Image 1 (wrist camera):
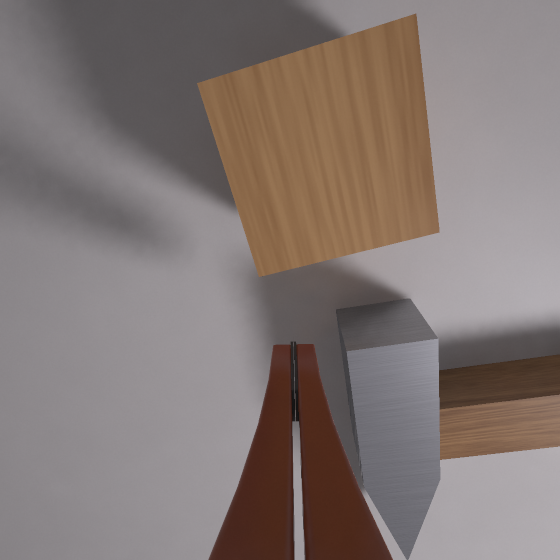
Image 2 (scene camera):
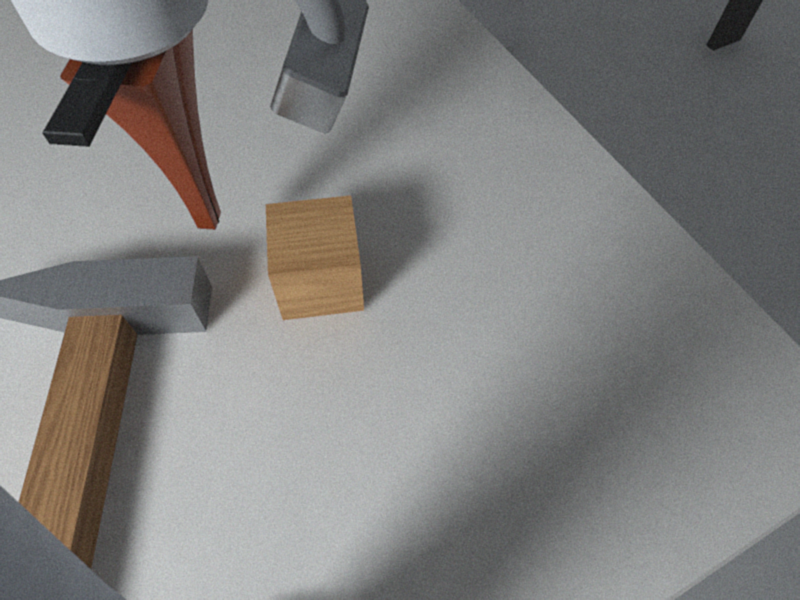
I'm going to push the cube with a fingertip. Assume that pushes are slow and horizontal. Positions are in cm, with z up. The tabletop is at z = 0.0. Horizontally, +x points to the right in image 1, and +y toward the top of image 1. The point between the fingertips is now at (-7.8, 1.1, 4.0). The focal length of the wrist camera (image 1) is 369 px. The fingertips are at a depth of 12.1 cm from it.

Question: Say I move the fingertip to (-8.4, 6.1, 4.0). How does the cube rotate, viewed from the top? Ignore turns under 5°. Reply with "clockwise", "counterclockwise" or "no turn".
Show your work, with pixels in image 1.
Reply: The push goes from (293, 355) to (272, 203).
In image 1, it goes mostly up.
The center of mass is at (318, 154). Projected to the push's height, it's at (323, 159).
The push's line passes left of the center of mass.
Pushing up, left of the center of mass, turns it clockwise.
Answer: clockwise

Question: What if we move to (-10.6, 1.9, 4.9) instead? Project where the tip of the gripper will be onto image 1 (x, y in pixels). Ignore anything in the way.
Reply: (198, 349)

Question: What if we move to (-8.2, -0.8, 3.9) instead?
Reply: (280, 401)
